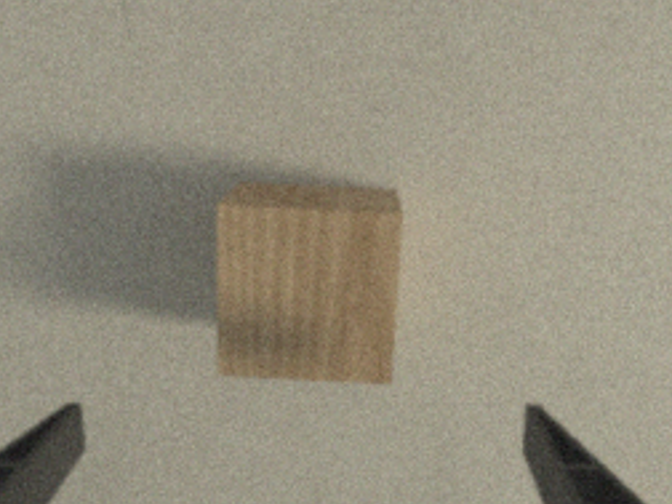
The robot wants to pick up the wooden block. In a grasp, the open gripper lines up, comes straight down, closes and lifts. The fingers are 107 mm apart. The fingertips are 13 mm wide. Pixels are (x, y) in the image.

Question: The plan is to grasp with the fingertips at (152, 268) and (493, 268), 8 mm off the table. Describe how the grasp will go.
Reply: It's held firmly, and lifts cleanly.
